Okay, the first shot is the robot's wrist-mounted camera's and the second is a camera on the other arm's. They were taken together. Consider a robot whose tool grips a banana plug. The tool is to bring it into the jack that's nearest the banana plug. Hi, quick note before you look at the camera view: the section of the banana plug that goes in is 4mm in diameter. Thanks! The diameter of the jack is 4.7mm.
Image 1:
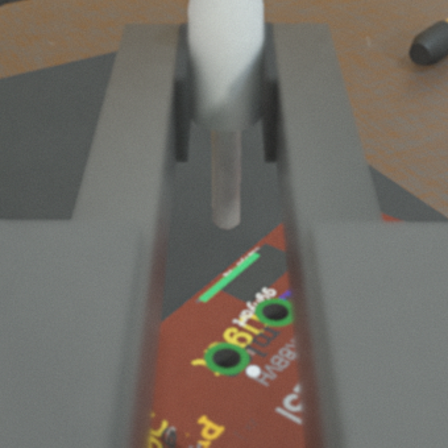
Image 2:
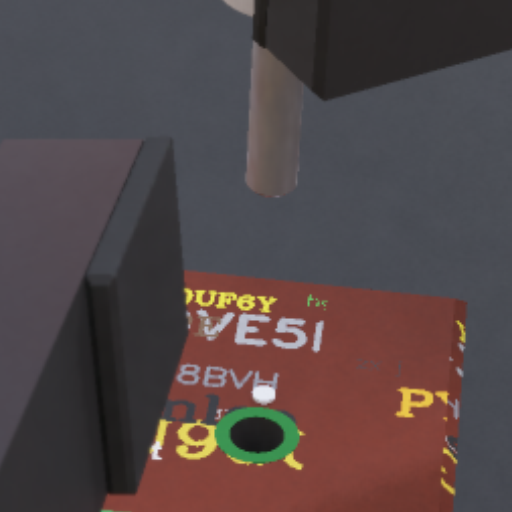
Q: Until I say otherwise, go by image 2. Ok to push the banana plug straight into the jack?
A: Yes. It's lined up and straight, so slide it straight in.
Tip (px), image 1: (226, 223)
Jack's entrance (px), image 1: (226, 358)
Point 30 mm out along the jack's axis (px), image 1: (226, 199)
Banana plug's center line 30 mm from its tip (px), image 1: (225, 34)
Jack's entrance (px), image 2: (256, 435)
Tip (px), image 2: (271, 187)
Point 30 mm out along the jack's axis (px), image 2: (273, 144)
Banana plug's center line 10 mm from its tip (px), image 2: (277, 79)
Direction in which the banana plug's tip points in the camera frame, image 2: [-0.10, 0.78, 0.61]
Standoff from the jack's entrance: 25.9 mm
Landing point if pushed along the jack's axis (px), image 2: (257, 435)
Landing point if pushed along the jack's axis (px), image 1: (226, 358)
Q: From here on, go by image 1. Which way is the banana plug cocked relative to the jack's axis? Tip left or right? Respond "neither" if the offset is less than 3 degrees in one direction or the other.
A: neither
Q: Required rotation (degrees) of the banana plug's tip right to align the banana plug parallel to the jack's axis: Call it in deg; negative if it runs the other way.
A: 0
